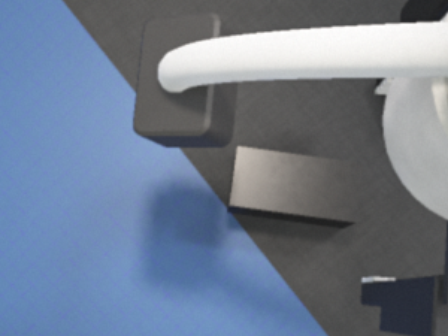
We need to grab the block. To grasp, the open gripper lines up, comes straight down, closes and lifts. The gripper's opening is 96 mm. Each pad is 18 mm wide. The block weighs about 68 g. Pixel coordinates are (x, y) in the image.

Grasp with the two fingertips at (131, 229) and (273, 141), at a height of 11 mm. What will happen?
A finger catches its edge, and pushes it aside.
